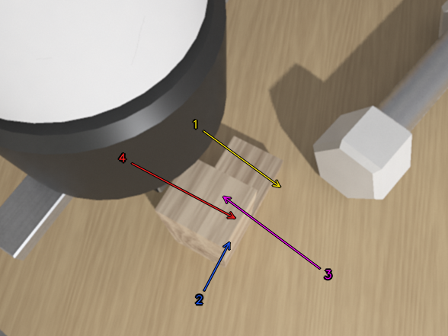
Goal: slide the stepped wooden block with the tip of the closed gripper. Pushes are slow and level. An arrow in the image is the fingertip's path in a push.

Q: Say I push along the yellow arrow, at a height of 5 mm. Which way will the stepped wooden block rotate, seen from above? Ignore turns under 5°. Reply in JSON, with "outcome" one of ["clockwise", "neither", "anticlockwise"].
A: {"outcome": "clockwise"}

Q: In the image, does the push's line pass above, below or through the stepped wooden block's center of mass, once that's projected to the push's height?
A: Above it

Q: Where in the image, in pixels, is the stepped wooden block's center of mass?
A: (218, 209)

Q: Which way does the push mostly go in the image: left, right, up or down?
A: right
